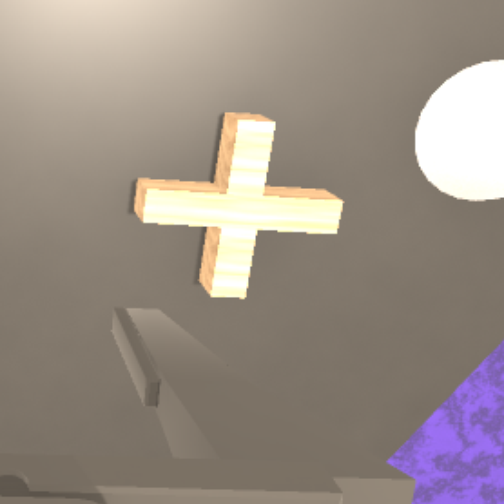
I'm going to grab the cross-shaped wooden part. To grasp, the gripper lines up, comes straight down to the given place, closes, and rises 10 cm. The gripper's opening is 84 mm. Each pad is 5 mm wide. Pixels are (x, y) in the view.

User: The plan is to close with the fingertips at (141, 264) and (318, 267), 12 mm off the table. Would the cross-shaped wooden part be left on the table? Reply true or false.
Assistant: false
